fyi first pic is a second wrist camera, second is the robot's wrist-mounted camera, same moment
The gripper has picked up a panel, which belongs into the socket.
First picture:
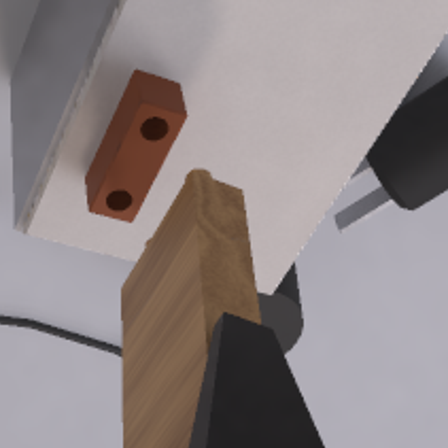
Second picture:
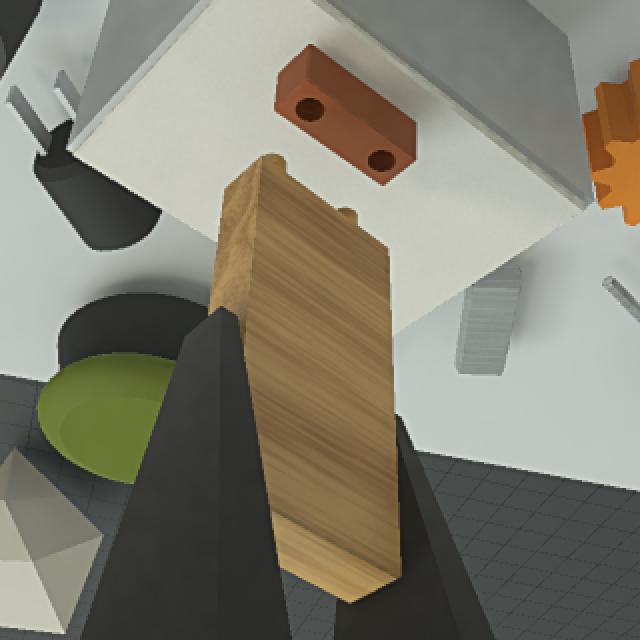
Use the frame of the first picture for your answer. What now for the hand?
Tilt the panel's rear end 5° right, pivoting on its tip. Shift the panel 5.7 mm left and 4.9 mm closer to the camera. Then guide it straight in.

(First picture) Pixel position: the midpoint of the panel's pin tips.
[177, 211]

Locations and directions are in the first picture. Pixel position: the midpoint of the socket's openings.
[136, 165]

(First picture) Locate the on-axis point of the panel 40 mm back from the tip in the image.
[189, 385]

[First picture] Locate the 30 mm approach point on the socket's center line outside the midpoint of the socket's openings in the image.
[155, 283]

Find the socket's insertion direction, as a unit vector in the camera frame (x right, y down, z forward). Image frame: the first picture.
[-0.12, -0.73, 0.67]

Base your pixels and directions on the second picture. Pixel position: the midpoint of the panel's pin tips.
[309, 189]

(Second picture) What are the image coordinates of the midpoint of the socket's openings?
[346, 136]

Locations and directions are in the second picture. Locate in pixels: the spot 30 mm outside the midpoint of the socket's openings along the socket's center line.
[340, 266]

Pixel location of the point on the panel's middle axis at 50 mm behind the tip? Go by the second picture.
[300, 421]

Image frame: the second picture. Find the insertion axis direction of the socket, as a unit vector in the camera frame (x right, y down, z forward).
[0.07, -0.77, 0.63]

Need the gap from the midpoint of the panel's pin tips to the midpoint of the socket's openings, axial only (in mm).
8.2 mm

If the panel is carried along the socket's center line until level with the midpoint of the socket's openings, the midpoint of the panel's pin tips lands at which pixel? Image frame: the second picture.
[312, 156]

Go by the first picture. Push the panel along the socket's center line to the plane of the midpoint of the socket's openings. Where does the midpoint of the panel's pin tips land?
[171, 182]

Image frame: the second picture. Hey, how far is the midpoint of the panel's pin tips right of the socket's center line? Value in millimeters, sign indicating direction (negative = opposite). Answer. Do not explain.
-5.6

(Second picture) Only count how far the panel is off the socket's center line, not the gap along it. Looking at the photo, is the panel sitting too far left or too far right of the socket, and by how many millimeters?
Too far left, 5.6 mm
